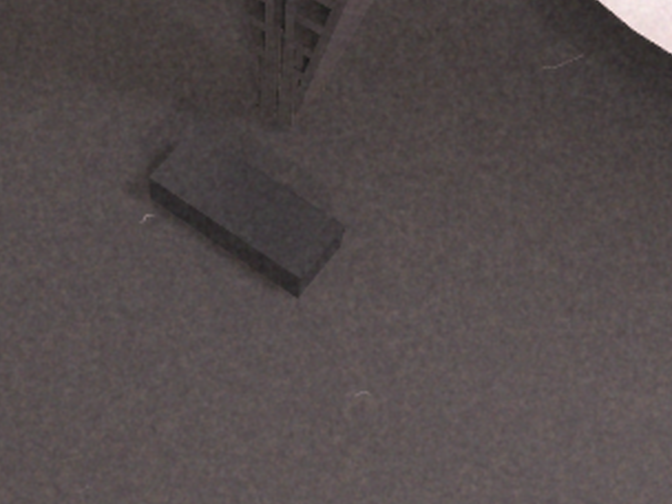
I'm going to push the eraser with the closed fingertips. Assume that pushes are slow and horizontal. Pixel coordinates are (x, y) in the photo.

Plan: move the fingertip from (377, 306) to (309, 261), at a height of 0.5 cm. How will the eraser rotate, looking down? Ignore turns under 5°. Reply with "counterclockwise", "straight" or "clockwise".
straight
